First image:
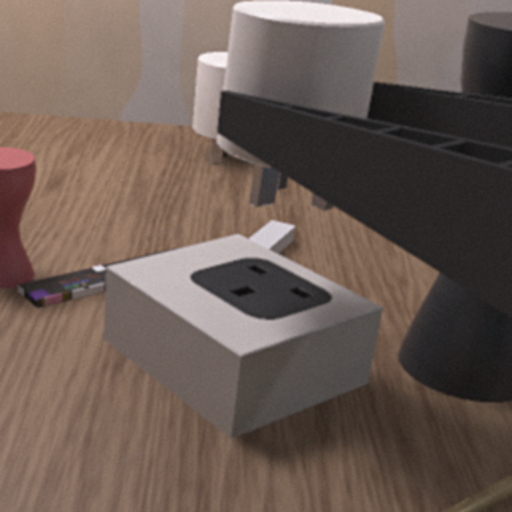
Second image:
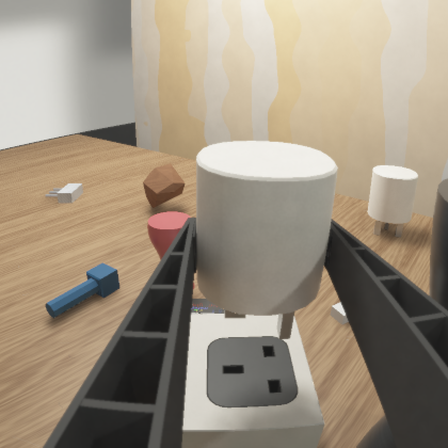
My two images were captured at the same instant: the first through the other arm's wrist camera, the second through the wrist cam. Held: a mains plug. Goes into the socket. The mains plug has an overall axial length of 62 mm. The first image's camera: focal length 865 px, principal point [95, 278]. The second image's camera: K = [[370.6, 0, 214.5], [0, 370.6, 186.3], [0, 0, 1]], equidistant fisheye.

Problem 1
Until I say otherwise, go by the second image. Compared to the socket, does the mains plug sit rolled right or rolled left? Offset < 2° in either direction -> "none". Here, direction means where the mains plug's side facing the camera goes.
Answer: none

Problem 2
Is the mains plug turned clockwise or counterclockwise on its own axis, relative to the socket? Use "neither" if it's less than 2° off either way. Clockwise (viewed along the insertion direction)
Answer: neither

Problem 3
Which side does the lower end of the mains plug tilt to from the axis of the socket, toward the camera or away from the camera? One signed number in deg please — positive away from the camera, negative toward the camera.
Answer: 0.3

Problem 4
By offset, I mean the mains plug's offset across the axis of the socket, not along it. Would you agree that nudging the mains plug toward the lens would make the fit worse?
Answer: Yes

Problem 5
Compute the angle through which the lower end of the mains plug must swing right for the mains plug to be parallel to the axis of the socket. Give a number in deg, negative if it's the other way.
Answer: 1.7

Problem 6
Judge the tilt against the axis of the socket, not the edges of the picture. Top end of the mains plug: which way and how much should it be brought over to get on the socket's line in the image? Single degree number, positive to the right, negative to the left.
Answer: -1.7°
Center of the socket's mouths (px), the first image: [259, 286]
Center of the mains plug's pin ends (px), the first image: [277, 201]
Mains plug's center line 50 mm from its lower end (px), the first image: [301, 51]
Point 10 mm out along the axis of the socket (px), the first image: [263, 261]
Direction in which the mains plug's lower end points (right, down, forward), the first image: [-0.06, 0.90, 0.43]
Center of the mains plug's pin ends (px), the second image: [254, 316]
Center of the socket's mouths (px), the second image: [250, 368]
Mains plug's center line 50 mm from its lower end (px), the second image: [264, 193]
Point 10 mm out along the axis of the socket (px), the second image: [251, 353]
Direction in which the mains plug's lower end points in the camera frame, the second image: [-0.02, 0.94, 0.33]
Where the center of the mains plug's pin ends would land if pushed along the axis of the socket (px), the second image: [250, 374]
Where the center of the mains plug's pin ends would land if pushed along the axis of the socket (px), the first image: [266, 290]

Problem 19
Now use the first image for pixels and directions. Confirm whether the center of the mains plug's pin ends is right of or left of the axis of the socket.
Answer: Right

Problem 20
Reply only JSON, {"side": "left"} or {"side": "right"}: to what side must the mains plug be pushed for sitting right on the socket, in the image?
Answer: {"side": "left"}
